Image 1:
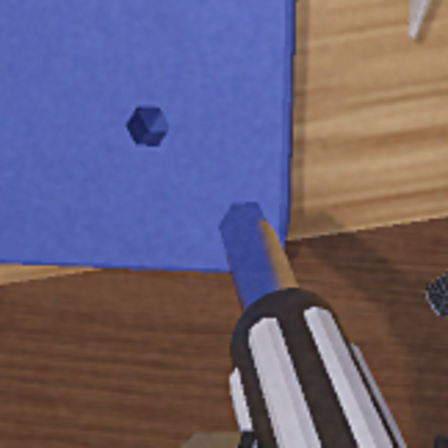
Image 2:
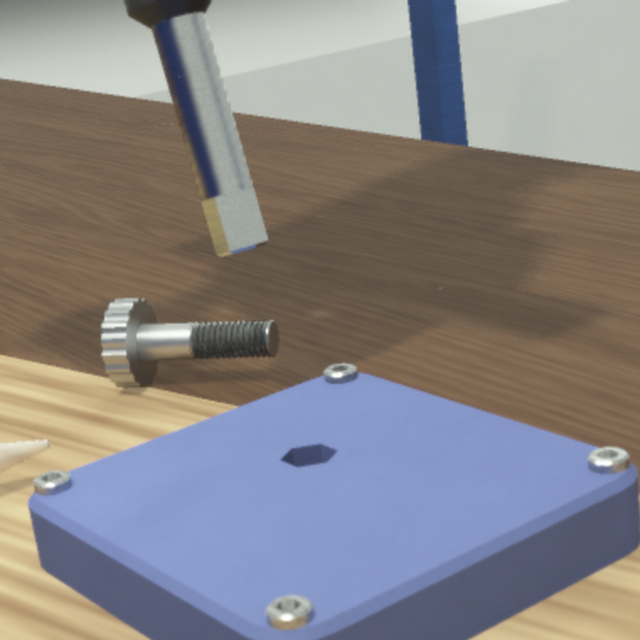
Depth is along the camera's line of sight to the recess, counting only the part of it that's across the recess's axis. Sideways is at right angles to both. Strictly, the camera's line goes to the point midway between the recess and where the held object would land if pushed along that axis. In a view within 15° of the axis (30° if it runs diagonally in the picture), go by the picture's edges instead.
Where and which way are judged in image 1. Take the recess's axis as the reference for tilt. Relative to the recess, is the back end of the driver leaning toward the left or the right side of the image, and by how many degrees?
Toward the right side, 14.3 degrees

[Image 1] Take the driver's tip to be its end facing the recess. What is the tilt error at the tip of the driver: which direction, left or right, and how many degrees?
Left, 14.3°

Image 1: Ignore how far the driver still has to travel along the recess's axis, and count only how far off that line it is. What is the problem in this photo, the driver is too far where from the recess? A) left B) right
B

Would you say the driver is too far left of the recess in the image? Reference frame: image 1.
No
